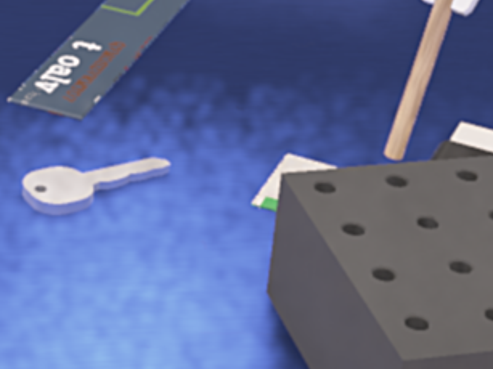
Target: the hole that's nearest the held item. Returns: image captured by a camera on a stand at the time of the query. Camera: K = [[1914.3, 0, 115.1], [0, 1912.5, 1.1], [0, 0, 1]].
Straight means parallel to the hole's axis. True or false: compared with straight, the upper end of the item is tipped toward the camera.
False
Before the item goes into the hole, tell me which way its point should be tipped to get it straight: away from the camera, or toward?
Away
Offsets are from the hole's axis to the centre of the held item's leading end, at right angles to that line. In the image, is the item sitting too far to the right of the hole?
No
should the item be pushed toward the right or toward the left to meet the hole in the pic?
toward the right
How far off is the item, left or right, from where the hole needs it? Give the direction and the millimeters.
2.0 mm left
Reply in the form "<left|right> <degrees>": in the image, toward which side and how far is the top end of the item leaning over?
right 9
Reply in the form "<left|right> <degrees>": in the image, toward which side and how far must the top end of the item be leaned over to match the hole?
left 9
